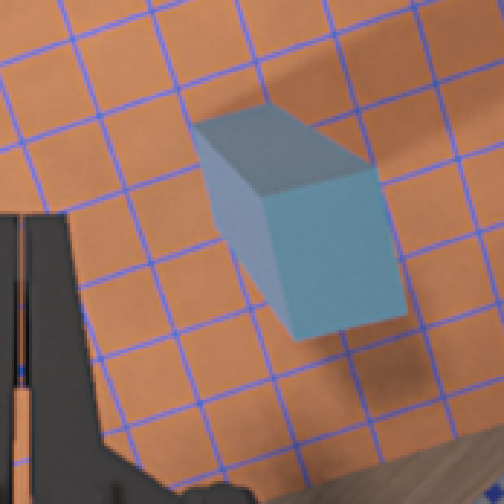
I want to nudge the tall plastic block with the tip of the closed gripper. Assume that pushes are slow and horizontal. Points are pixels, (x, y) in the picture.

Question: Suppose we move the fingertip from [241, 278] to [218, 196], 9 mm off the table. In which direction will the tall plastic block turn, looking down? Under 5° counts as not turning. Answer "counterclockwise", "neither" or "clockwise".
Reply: clockwise
